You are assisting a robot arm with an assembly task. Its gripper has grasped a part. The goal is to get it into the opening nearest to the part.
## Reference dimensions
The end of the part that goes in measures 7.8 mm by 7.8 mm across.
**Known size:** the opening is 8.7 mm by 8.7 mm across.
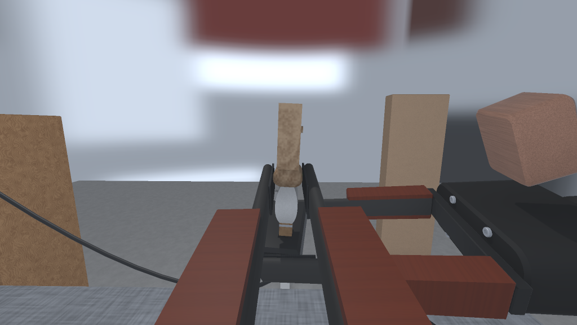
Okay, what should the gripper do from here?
Tilt the part's tail end 3.9° to the left and 7.0° nearer to the camera, pivoting on its tip. Turn it 5.4° clockwise, as seen from its tail end. Then push it straight in.
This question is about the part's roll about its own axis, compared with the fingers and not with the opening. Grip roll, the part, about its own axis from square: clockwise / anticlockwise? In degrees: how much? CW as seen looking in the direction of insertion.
Unclear from this view: somewhere between 24.0° clockwise and 6.0° anticlockwise. A closer look or another angle would help.
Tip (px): (285, 232)
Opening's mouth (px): (285, 233)
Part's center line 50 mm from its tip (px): (289, 153)
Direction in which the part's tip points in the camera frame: [-0.04, 0.97, 0.22]
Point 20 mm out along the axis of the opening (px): (284, 205)
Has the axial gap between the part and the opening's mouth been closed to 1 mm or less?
Yes
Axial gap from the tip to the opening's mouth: 0.0008 m
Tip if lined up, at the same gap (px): (285, 232)
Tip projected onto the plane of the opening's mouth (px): (285, 233)
